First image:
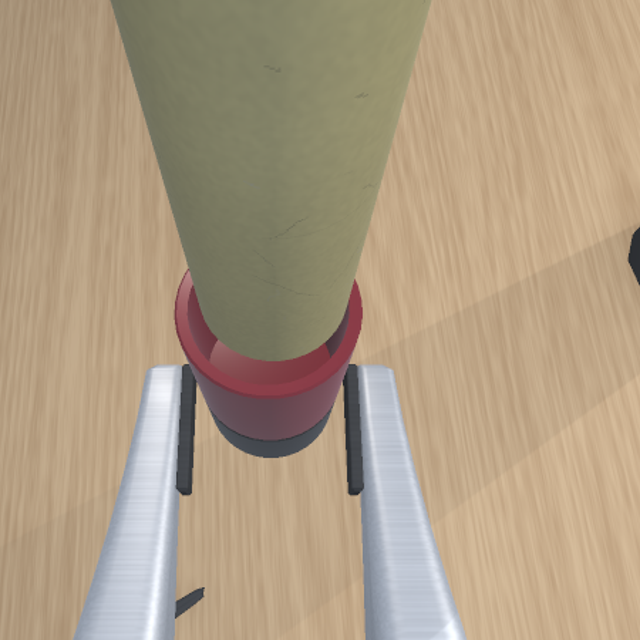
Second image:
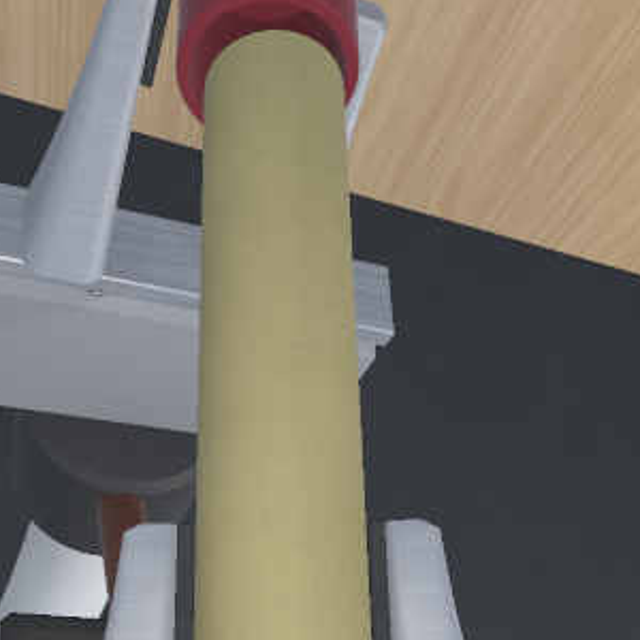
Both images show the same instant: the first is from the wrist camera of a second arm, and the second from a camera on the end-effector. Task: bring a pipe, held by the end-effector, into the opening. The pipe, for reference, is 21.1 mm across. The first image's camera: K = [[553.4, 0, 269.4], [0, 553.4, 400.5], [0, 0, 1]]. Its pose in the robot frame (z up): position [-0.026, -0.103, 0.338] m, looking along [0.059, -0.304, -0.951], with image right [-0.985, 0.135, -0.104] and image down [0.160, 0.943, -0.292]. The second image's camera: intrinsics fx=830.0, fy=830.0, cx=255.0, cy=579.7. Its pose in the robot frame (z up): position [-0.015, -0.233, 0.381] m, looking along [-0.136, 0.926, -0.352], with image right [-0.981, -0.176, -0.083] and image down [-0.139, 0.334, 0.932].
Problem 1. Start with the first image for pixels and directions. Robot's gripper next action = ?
It's lined up and straight, so slide it straight in.
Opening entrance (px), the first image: (268, 307)
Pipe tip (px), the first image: (273, 291)
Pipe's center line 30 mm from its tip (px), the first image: (272, 131)
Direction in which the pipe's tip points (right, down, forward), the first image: [0.01, 0.28, 0.96]
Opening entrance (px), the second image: (267, 76)
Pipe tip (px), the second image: (273, 95)
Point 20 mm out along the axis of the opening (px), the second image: (268, 181)
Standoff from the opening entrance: 4.2 mm
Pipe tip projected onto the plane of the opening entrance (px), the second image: (273, 75)
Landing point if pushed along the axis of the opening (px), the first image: (273, 304)

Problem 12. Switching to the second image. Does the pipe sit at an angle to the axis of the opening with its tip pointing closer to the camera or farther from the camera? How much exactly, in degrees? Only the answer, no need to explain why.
0°

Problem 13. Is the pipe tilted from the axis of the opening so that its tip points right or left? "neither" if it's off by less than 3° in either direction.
neither

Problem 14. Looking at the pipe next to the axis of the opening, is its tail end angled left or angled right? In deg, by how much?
0°
